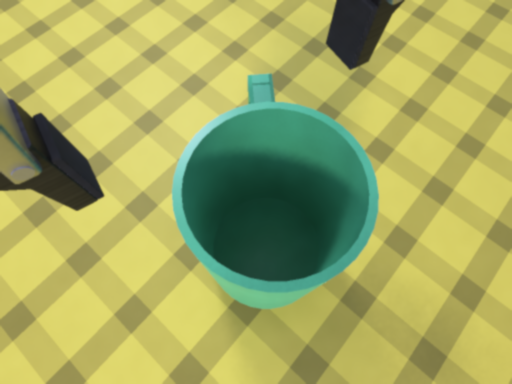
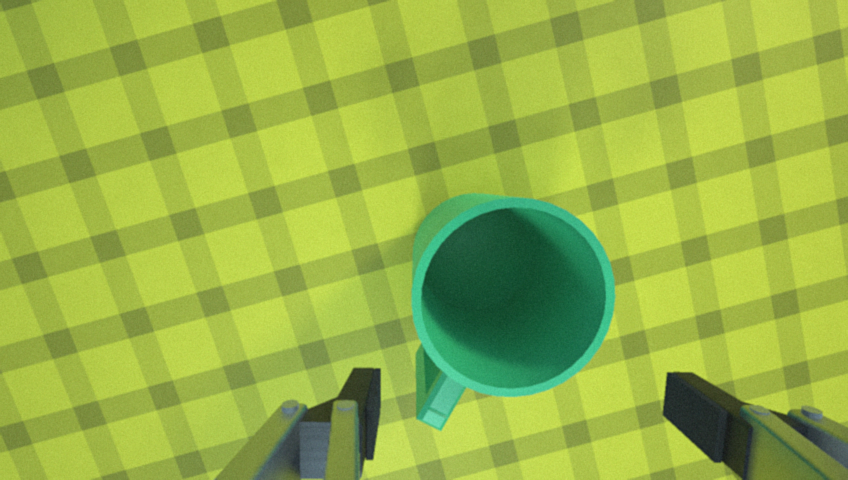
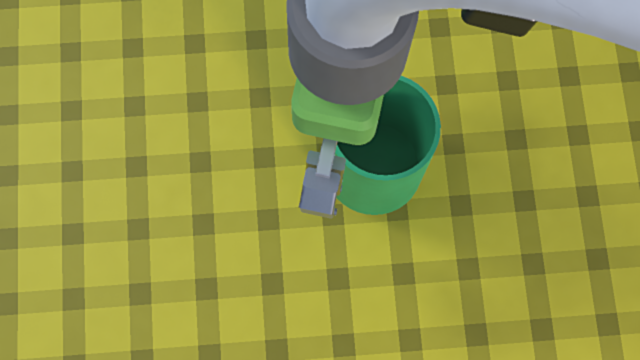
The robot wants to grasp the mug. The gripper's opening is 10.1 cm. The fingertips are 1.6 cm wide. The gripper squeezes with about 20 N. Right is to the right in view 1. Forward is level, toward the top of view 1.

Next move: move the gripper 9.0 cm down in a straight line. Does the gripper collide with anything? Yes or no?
Yes
